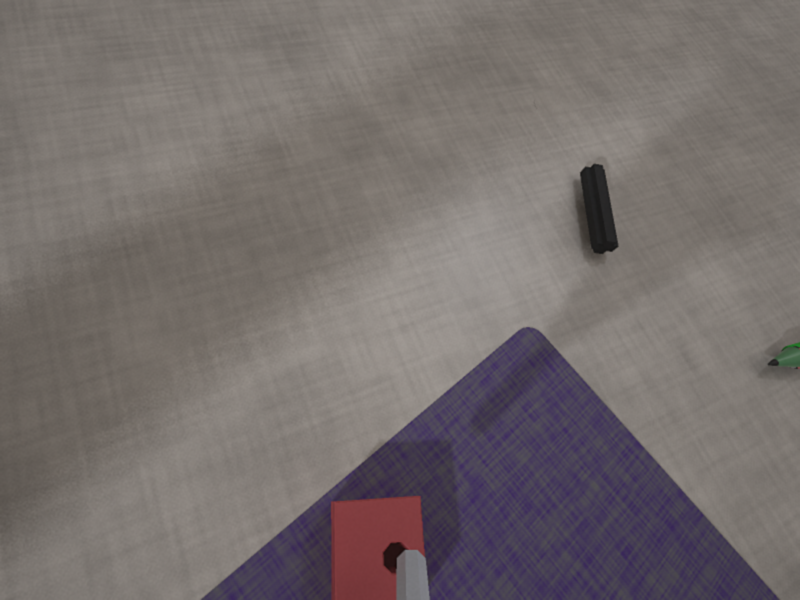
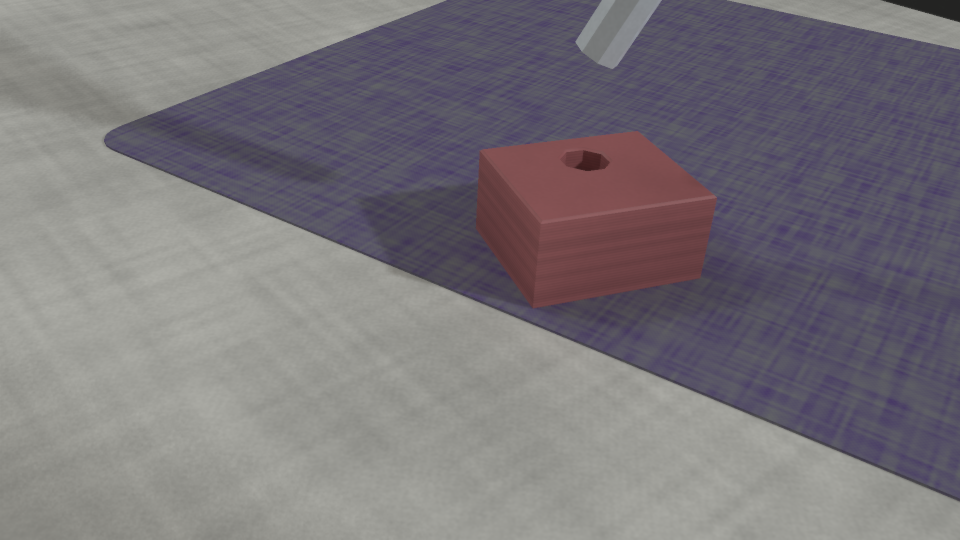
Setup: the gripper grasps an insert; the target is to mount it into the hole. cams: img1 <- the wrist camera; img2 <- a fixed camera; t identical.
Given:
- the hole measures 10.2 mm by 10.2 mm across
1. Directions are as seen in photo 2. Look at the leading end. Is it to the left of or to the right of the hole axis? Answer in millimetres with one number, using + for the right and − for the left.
-0.3

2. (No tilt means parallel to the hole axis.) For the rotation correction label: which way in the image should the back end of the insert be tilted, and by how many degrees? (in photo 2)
Left, 26°

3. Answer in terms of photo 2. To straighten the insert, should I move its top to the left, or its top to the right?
Top to the left

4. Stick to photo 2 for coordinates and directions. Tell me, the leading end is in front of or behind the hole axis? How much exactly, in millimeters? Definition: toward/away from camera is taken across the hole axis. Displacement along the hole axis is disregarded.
in front, 0.2 mm
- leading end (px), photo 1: (411, 564)
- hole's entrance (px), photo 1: (397, 557)
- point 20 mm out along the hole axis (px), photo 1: (408, 564)
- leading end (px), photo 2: (596, 53)
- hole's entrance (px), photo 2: (585, 158)
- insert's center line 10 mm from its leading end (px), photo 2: (623, 12)
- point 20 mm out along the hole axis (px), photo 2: (595, 72)
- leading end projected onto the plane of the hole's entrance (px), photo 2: (583, 159)
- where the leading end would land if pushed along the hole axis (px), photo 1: (396, 556)
